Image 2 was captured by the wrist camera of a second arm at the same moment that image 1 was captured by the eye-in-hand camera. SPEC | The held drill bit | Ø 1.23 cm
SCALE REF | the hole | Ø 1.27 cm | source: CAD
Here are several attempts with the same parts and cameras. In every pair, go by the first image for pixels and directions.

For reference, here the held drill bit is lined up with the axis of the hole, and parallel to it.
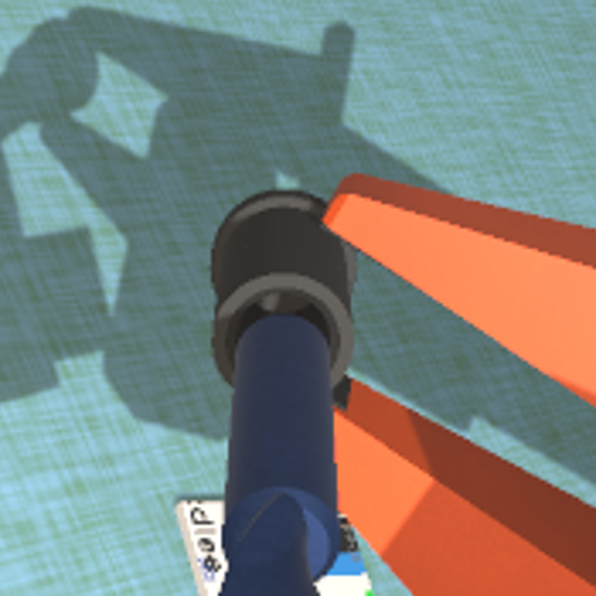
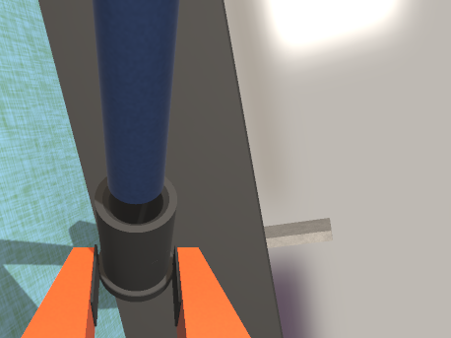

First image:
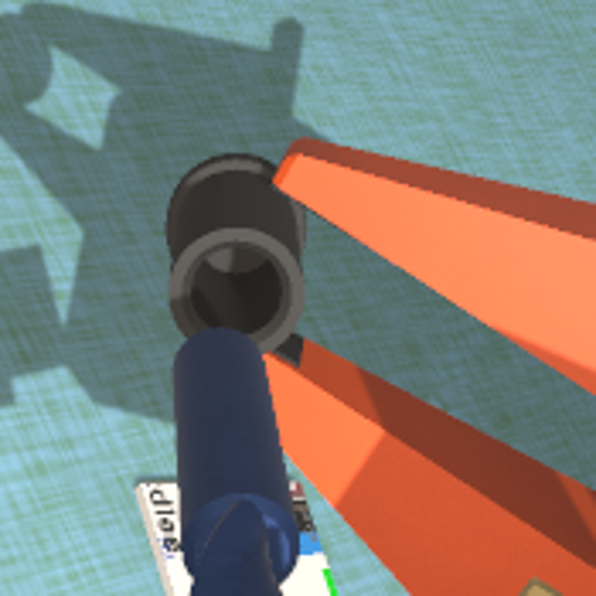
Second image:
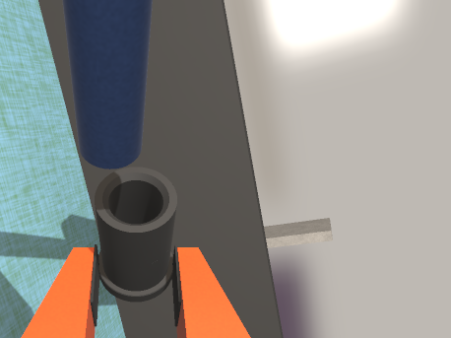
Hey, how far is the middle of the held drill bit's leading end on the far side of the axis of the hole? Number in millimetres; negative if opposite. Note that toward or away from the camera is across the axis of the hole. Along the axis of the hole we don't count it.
4.4
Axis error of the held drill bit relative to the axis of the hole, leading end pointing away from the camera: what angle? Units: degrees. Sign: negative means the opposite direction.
1
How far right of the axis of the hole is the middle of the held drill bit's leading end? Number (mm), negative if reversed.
-2.3
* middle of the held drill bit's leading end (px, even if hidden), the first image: (218, 369)
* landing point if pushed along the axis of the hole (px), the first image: (219, 325)
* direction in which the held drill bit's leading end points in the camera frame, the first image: [-0.05, -0.52, 0.85]

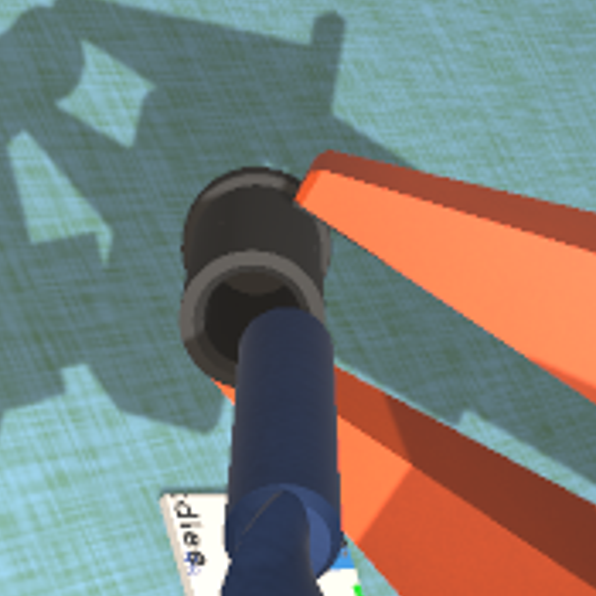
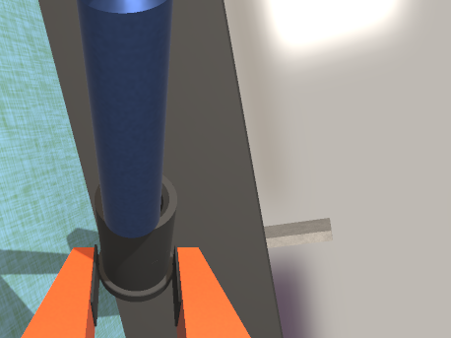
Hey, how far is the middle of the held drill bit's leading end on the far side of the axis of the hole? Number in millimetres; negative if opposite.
3.4
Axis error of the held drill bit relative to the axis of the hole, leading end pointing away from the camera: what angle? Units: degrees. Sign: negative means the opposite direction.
-1
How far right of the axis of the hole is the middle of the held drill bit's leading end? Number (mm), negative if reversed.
4.5
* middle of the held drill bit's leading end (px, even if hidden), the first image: (286, 349)
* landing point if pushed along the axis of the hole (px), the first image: (286, 348)
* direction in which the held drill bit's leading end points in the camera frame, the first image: [0.04, -0.55, 0.83]
